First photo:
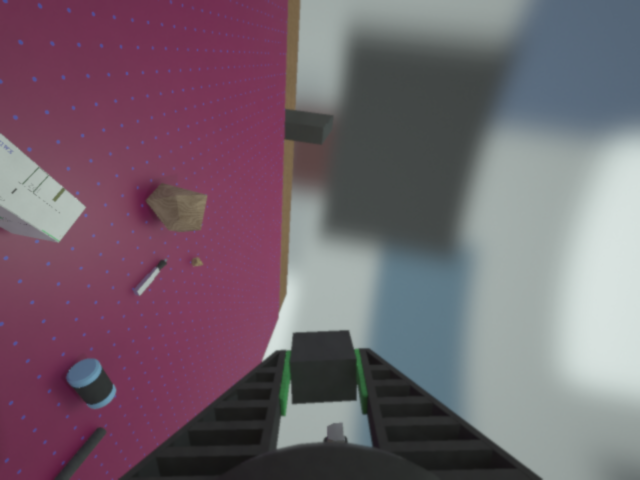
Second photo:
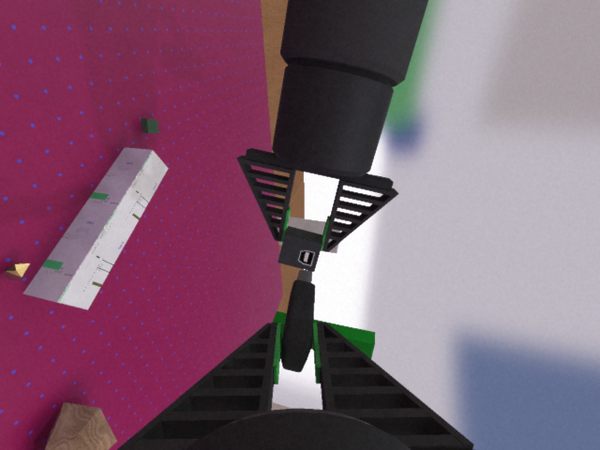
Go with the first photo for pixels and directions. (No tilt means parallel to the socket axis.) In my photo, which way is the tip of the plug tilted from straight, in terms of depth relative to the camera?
Toward the camera
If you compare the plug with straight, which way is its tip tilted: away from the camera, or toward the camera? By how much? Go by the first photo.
Toward the camera, 11.6 degrees
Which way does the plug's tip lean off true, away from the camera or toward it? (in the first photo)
Toward
